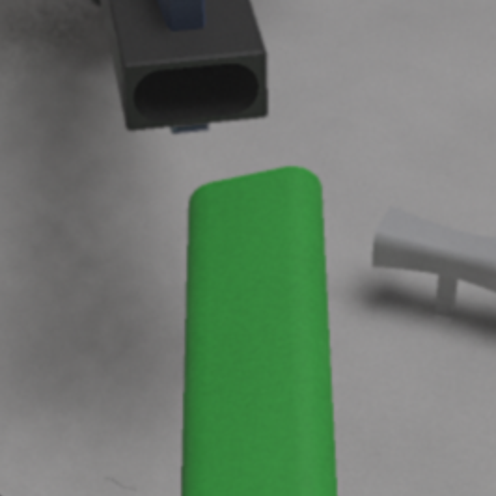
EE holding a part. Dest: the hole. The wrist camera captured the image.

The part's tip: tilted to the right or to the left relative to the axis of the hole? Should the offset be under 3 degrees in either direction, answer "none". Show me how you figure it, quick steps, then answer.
Tip at (255,198)
30 mm back along its center line: (257,362)
If it were straight, that would be at (295,345)
The difference has a component of 41.5 px to the left
At about 8.68 px/mm, that's 41.5 / 8.68 = 4.8 mm
Its tail end leans asin(4.8 / 30) = 9° that way, so its tip points to the right
Answer: Right
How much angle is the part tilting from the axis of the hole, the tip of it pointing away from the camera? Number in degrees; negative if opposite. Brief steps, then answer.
If it were straight, the part would be seen about 35° from end-on
It's seen about 38° from end-on
Its tail end leans 38 - 35 = 3° further from the camera, so its tip points nearer to the camera
Answer: -3
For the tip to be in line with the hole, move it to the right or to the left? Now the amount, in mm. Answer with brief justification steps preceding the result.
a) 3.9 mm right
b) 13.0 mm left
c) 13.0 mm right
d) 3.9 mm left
Tip at (255,198), hole at (196,92)
Gap along the axis ≈ 29.8 mm
Pushed straight in, it lands at (221,76)
Its miss has a component of 28.4 px to the right
Scale that way ≈ 7.27 px/mm
Offset = 28.4 / 7.27 = 3.9 mm
Answer: d
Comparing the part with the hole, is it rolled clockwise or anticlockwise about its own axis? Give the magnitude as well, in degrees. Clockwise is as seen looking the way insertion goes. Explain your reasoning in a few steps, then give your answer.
Across its tip, its midline runs from (190,211) to (321,185)
Matched to the hole, that would run from (187,199) to (322,197)
So it's rolled about 14° anticlockwise
Answer: Anticlockwise, 14 degrees
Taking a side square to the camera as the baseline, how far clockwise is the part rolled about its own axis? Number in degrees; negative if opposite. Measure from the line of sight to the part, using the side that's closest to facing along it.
-14
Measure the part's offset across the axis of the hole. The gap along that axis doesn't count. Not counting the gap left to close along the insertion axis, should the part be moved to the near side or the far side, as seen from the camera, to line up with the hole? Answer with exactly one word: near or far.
far
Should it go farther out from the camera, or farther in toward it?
Farther out from the camera, 1.4 mm.
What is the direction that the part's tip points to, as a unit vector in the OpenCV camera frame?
[-0.01, -0.74, 0.67]
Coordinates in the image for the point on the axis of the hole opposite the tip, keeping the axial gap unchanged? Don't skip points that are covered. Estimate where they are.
(227,215)
